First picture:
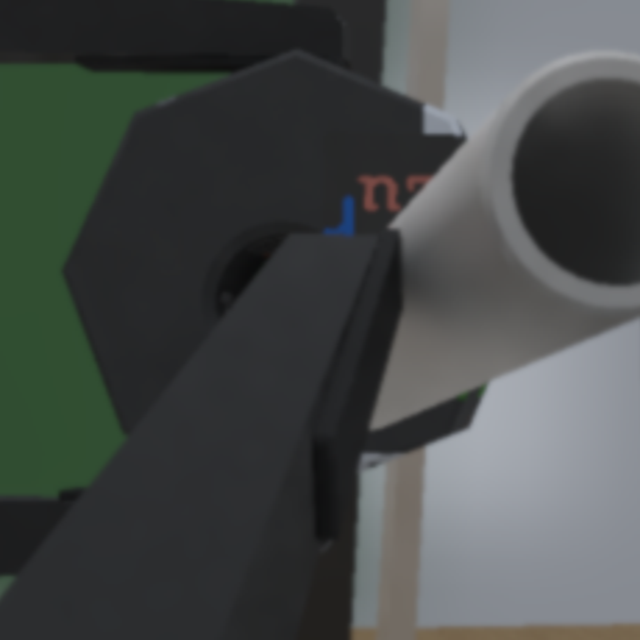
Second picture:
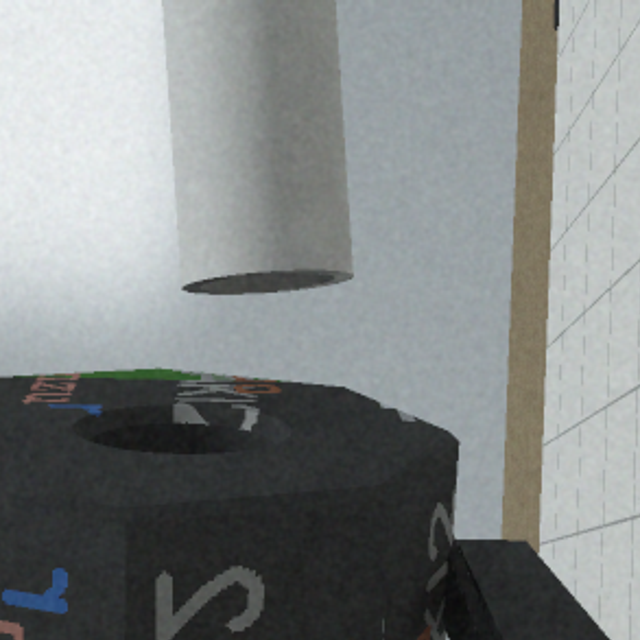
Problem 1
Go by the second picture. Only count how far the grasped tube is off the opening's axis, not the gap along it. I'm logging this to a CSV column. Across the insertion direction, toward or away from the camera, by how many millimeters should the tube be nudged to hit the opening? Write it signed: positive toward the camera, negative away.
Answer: 11.3

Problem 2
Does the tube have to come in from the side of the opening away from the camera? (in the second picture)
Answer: Yes

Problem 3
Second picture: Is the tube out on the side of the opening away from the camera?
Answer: Yes

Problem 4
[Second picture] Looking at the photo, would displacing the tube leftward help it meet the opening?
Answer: Yes

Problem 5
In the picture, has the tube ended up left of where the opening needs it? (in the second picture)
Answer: No

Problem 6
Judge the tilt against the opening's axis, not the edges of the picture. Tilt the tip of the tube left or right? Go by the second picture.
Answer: Left

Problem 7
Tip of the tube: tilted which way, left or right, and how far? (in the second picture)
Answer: 5° to the right

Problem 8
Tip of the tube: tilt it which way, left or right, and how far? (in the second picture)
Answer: 5° to the left

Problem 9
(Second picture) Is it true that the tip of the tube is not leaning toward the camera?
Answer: No

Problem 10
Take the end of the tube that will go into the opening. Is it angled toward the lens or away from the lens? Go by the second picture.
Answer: Toward the lens
